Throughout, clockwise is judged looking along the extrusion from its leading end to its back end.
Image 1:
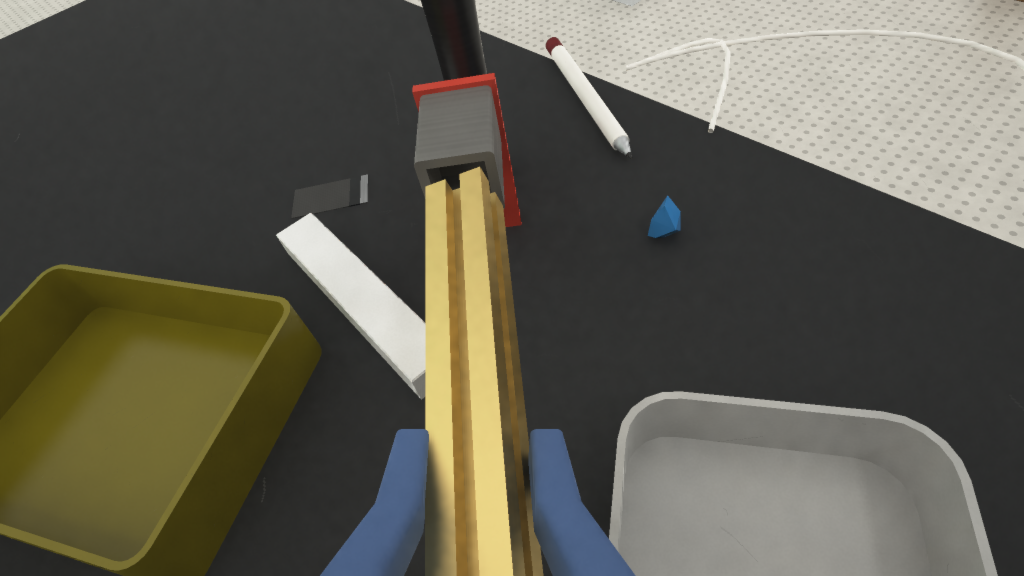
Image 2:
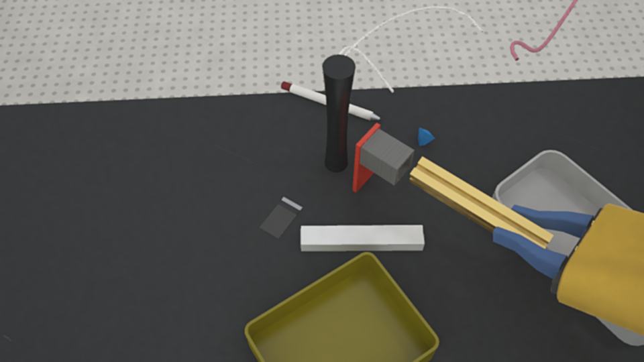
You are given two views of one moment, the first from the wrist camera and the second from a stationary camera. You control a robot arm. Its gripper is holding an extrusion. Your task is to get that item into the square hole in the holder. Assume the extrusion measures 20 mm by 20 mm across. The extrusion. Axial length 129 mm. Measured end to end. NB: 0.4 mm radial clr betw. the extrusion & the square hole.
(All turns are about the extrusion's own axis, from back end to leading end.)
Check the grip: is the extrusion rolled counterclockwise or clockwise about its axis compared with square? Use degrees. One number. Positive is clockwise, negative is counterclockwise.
24
